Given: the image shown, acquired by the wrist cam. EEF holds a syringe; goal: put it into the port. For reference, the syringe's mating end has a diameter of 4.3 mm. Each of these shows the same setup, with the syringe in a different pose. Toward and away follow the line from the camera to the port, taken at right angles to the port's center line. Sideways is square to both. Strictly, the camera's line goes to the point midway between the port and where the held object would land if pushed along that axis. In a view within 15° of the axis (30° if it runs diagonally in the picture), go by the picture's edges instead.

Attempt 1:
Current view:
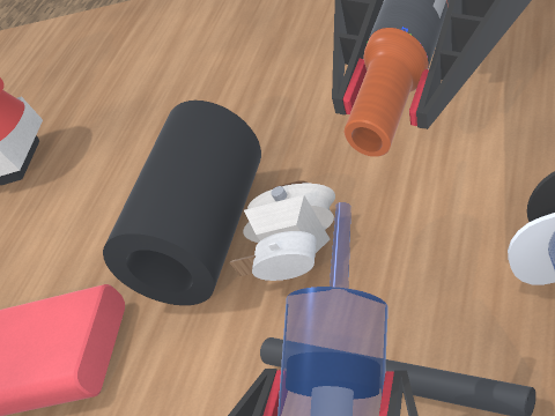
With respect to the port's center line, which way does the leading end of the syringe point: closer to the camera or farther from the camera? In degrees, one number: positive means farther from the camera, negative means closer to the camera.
-7

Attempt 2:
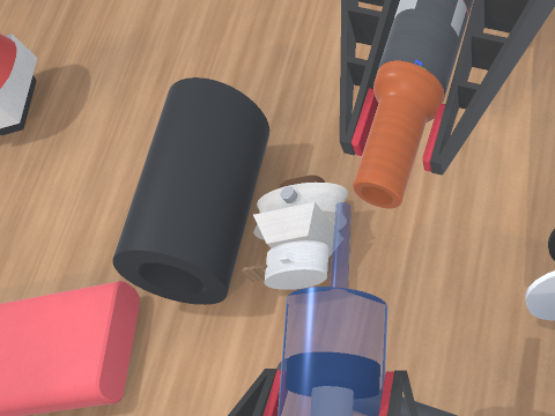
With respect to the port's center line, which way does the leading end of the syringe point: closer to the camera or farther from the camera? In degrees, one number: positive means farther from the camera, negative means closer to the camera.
4

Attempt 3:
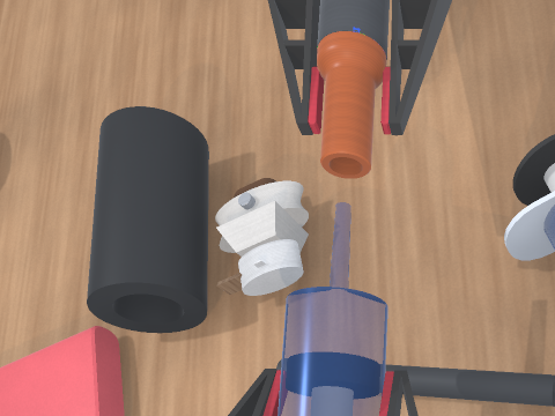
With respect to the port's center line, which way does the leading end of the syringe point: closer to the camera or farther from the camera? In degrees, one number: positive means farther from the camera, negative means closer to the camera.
0

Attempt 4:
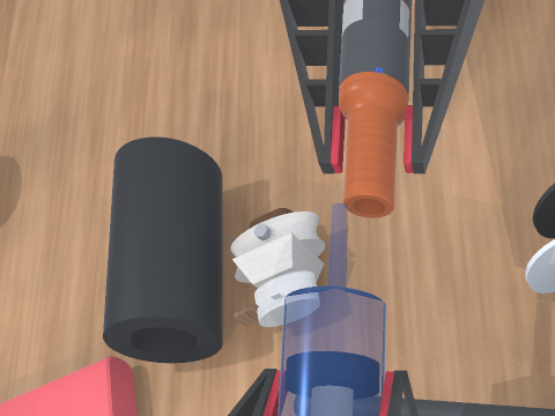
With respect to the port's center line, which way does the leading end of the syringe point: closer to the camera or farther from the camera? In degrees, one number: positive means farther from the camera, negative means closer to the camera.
1

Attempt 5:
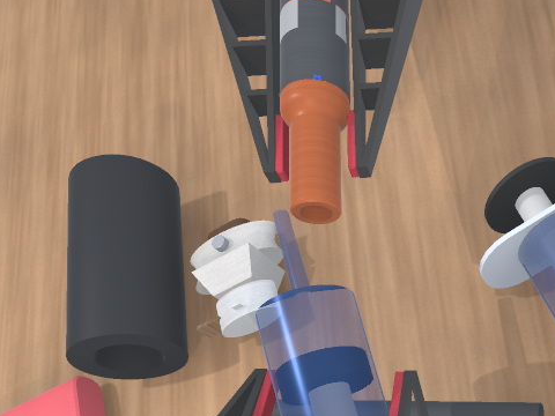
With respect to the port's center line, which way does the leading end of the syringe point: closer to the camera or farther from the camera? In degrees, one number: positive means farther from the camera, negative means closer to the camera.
4

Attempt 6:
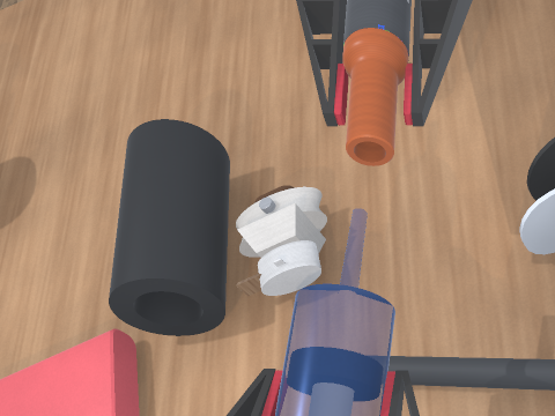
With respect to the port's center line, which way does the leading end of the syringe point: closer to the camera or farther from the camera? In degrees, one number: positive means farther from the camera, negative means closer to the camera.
-1

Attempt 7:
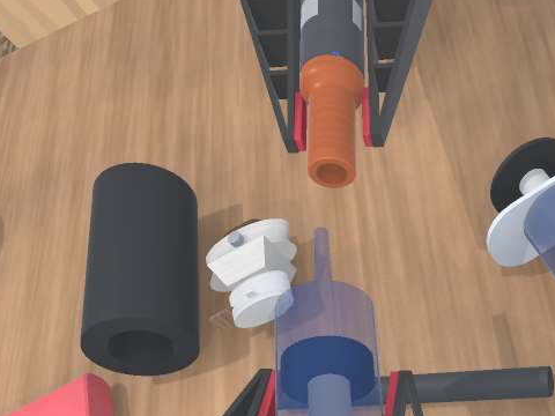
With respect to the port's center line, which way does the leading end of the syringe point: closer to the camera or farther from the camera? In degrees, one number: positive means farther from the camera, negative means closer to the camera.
9
